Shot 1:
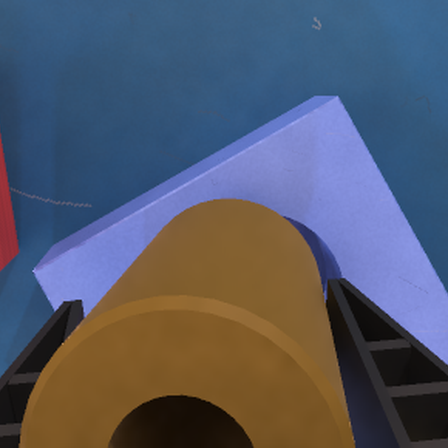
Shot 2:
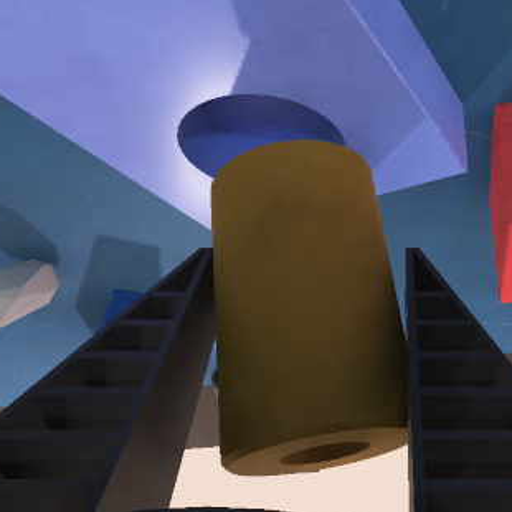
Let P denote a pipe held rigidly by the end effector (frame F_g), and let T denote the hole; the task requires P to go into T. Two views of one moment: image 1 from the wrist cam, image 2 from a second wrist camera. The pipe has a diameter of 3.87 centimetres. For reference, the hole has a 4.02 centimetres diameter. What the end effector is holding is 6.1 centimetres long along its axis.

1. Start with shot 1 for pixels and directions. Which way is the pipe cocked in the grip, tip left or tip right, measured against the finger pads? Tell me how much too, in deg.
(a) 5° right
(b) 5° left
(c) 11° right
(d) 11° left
c
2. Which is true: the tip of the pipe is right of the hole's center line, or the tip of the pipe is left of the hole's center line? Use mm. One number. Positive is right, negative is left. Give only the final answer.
-5.2
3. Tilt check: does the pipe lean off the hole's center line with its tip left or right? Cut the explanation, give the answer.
right
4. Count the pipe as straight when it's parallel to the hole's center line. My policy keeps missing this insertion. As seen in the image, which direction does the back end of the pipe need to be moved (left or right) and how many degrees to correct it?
Right, 10 degrees
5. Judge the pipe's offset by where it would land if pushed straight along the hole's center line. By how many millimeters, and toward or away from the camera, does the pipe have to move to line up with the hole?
7.5 mm away from the camera.
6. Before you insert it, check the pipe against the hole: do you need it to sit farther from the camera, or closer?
Farther
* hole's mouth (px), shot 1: (258, 300)
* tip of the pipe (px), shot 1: (230, 288)
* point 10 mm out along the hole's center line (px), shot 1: (265, 317)
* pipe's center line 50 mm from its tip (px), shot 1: (195, 420)
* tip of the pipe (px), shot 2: (293, 188)
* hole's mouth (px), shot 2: (263, 148)
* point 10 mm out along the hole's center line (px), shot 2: (259, 183)
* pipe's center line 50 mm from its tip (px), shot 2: (318, 396)
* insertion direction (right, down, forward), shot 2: [0.00, -0.85, 0.53]
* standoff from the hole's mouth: 7.6 mm
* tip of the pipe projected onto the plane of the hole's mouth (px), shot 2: (296, 162)
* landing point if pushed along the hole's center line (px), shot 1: (226, 277)
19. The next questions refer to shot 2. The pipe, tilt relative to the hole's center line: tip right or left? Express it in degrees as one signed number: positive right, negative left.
-10
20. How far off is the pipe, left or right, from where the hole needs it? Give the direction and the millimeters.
8.1 mm right
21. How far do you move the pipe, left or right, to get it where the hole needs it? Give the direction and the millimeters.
8.1 mm left
